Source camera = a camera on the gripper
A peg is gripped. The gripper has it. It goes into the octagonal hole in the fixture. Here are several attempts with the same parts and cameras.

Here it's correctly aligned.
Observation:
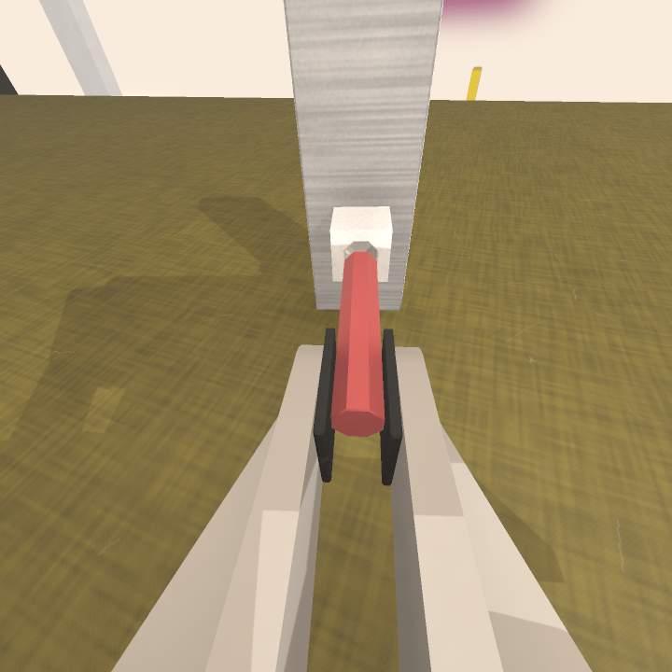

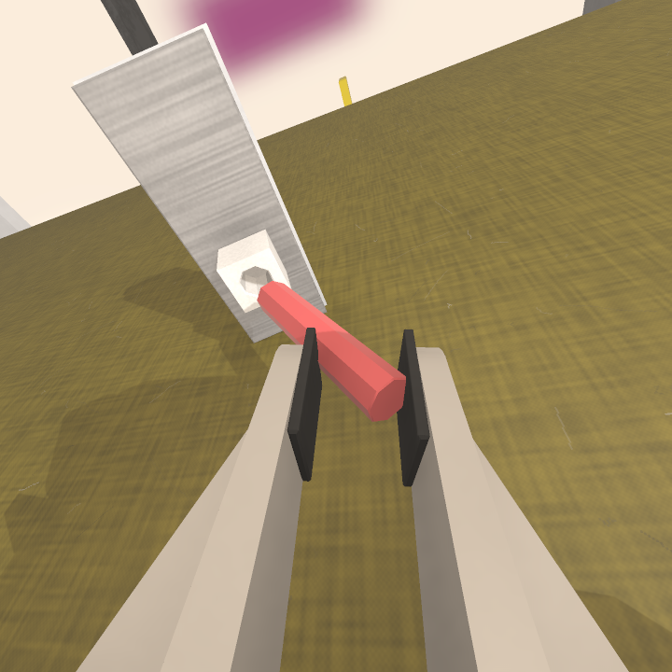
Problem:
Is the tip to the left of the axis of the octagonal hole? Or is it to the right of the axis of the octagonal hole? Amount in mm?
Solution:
right, 3.6 mm
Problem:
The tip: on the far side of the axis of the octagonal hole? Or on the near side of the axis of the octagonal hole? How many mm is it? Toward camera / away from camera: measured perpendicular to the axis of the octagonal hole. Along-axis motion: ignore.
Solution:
near side, 1.3 mm
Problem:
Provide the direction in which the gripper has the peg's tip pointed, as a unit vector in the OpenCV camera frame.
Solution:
[-0.55, -0.45, 0.70]

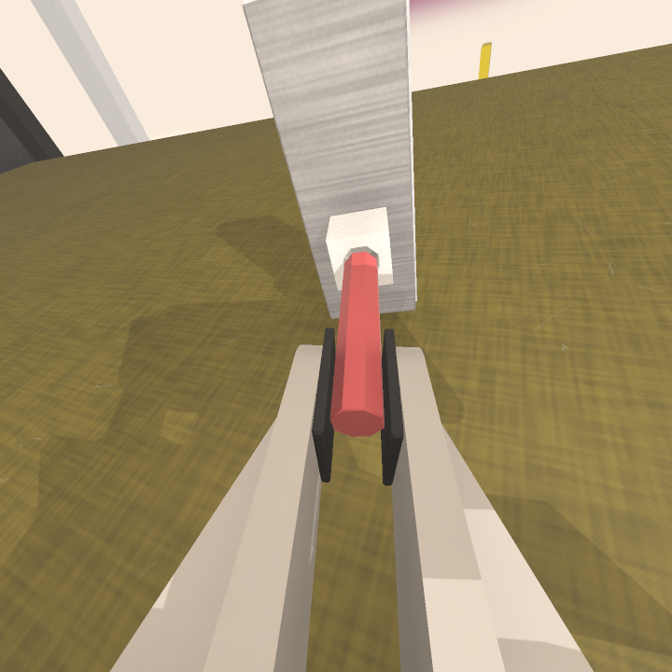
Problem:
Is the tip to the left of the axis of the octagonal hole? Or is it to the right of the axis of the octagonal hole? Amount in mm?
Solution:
0.0 mm
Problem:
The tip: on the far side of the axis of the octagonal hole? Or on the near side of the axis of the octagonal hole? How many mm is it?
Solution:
0.0 mm
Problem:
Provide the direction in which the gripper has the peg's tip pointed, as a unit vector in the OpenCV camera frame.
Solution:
[0.07, -0.70, 0.71]

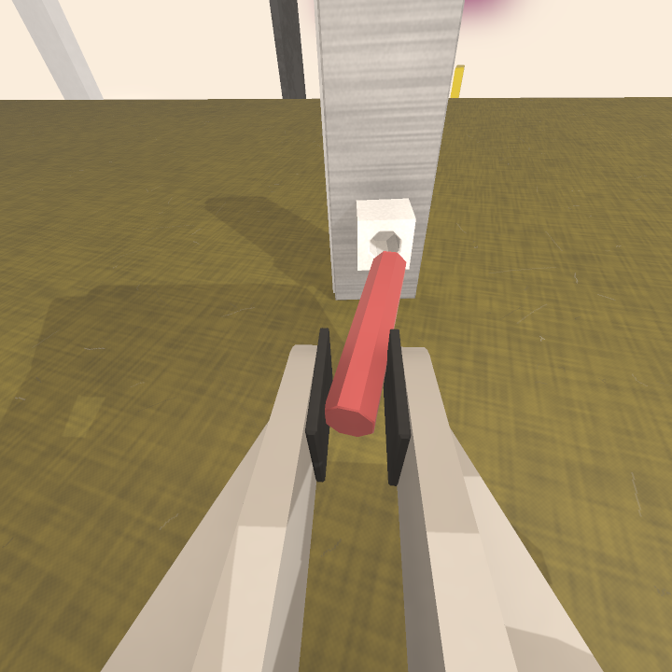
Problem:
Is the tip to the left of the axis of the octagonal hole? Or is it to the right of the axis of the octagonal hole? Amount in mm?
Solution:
right, 0.3 mm
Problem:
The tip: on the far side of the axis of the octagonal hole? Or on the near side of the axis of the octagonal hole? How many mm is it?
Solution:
near side, 1.4 mm
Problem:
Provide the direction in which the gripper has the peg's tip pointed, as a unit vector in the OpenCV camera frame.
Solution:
[0.26, -0.70, 0.67]

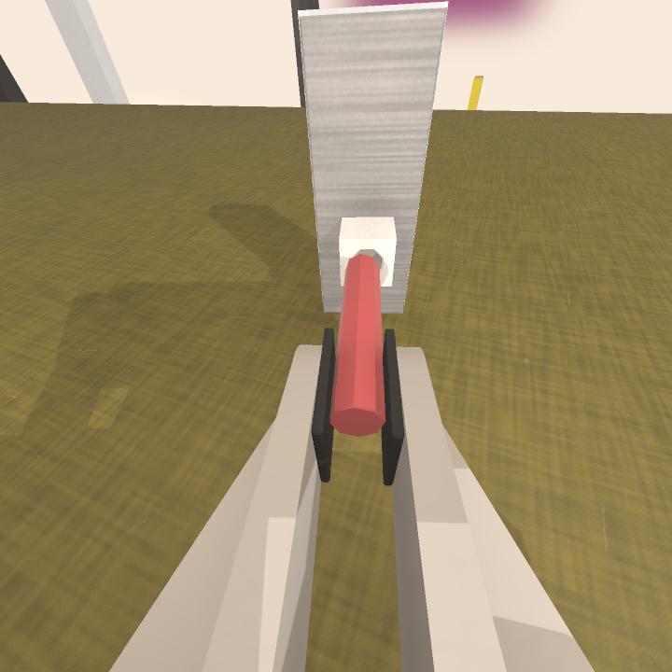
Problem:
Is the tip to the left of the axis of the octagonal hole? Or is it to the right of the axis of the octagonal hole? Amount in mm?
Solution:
left, 1.1 mm
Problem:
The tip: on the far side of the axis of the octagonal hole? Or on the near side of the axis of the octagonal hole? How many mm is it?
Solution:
near side, 3.9 mm
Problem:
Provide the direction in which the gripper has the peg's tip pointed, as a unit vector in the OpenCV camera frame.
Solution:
[0.08, -0.68, 0.72]

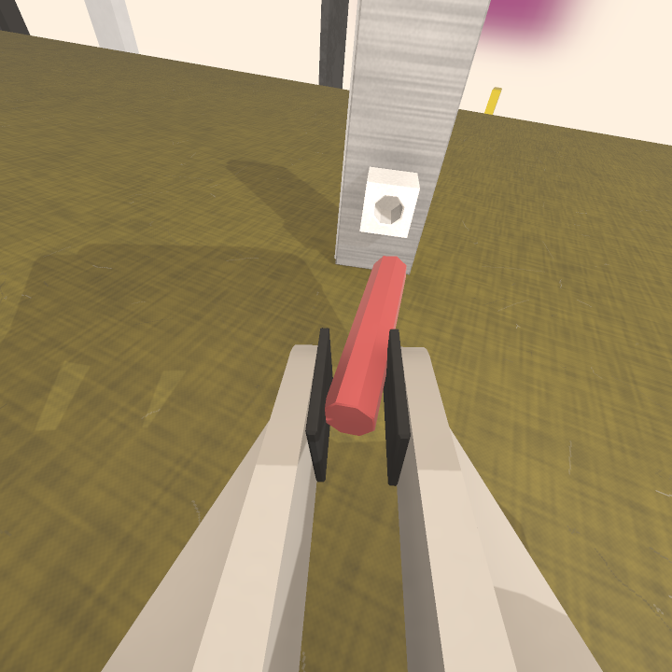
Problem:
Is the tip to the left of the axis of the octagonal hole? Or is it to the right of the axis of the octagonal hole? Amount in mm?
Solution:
right, 0.9 mm
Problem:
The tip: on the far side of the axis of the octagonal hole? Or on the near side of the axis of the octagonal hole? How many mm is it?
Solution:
far side, 3.9 mm
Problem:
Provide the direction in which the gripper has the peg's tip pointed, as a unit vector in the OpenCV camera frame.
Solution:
[0.26, -0.67, 0.70]

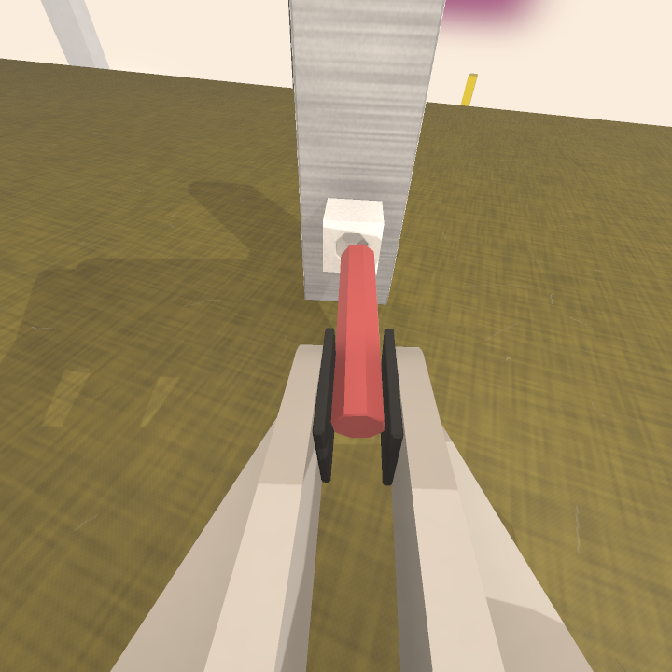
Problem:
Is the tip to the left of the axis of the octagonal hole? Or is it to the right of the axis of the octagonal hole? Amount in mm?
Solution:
right, 1.8 mm
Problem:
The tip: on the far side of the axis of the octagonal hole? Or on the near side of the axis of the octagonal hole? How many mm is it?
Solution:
near side, 1.5 mm
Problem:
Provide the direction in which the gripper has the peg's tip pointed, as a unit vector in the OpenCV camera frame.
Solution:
[0.05, -0.75, 0.66]
